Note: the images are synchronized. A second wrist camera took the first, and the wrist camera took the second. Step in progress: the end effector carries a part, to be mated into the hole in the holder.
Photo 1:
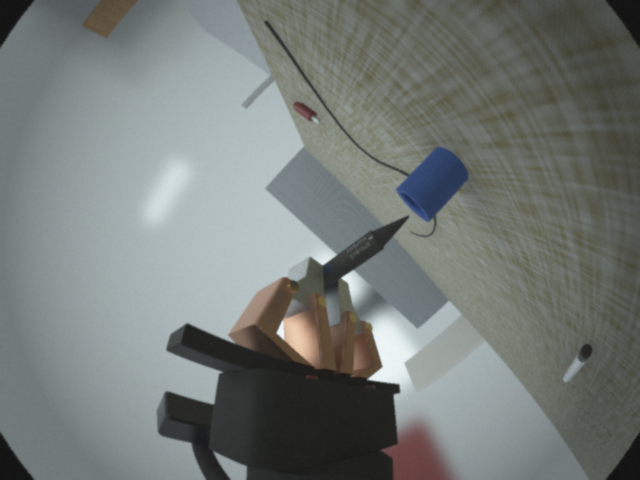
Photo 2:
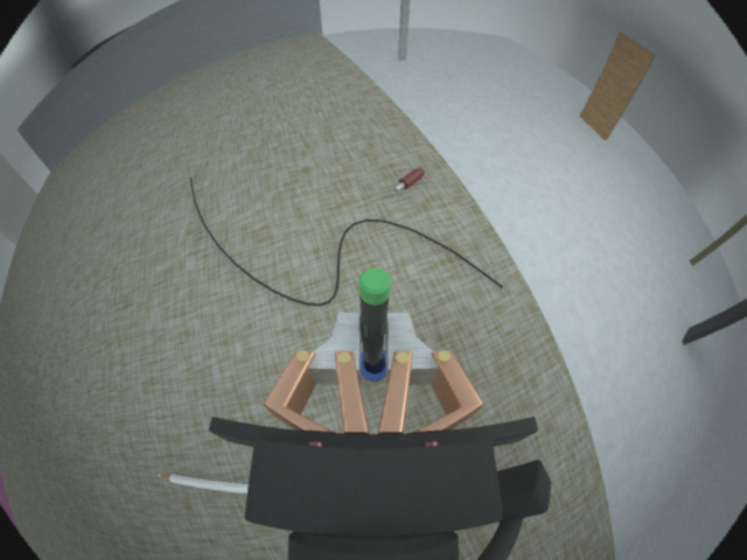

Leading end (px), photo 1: [409, 216]
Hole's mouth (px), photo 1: [412, 205]
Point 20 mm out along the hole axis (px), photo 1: [381, 236]
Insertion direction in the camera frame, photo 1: [0.69, -0.70, -0.19]
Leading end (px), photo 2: [372, 365]
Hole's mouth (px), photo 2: [374, 363]
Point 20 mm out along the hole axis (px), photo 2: [374, 358]
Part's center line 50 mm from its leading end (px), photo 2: [373, 329]
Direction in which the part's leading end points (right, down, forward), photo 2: [-0.01, 0.59, 0.81]
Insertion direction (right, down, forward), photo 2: [0.00, 0.42, 0.91]
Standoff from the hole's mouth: 4.8 mm
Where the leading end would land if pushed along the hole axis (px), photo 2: [372, 365]
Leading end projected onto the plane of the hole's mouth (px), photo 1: [416, 208]

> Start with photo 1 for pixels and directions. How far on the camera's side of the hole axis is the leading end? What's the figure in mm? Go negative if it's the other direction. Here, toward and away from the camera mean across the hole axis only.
0.5

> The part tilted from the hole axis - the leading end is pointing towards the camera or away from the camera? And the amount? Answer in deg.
Towards, 8 degrees

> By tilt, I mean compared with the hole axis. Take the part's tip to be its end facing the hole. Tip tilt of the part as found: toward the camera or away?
As found, the tip is tilted 8° toward the camera.

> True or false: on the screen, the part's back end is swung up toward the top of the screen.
True

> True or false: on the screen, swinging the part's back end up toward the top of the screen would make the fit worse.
True

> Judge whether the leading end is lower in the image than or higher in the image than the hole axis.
Lower

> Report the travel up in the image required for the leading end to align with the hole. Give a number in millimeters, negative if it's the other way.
2.2

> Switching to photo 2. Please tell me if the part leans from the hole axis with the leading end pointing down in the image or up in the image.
Down

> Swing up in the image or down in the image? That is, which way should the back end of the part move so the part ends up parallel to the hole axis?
Down
